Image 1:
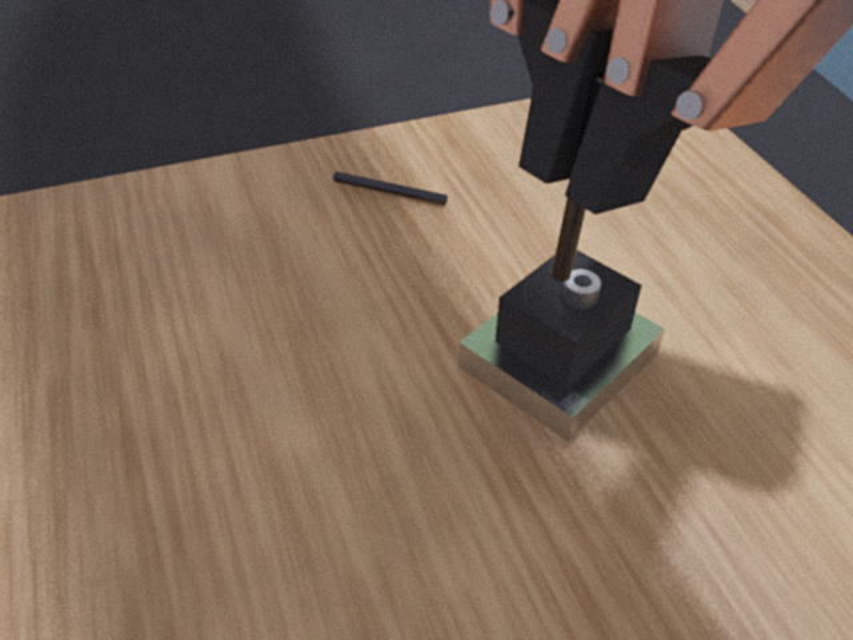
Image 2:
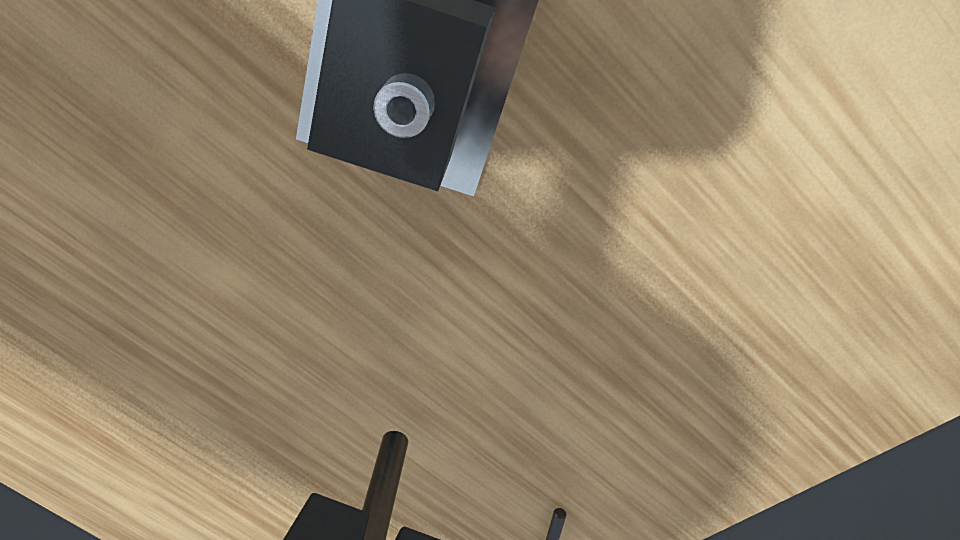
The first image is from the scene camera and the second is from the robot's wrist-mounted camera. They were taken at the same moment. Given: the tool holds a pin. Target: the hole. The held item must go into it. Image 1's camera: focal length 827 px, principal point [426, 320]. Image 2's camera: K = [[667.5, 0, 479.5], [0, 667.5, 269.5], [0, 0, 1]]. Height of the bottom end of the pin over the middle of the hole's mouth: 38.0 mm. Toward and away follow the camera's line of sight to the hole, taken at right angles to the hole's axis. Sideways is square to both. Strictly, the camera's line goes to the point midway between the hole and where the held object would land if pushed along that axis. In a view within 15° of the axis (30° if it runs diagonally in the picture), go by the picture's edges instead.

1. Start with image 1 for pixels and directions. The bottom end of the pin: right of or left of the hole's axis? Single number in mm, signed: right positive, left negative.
-5.7
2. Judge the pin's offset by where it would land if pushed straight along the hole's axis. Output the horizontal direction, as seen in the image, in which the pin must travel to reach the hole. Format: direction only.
right
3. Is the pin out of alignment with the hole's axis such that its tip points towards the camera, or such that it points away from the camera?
towards
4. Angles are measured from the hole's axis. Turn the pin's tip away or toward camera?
away
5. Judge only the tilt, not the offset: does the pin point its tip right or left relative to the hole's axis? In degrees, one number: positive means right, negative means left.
-2
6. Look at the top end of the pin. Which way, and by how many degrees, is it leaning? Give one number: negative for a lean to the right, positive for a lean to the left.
-2°
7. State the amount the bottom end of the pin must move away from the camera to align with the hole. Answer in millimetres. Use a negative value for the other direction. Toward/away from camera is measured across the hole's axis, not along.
44.3
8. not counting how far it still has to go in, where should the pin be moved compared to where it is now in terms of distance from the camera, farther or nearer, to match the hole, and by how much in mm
farther, 44.3 mm
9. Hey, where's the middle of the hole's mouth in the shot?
[583, 280]
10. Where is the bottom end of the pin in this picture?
[560, 277]
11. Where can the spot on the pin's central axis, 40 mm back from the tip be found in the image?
[595, 116]
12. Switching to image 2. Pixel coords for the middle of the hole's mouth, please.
[401, 111]
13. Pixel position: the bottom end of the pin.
[395, 438]
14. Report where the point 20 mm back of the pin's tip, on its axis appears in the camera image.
[370, 535]
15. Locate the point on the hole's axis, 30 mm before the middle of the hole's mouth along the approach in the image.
[359, 176]
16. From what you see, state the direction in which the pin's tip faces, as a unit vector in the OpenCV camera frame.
[0.07, -0.48, 0.88]
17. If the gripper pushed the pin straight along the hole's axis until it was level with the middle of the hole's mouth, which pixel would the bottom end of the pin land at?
[432, 310]
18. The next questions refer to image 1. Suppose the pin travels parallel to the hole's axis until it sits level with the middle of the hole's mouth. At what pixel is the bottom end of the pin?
[542, 388]
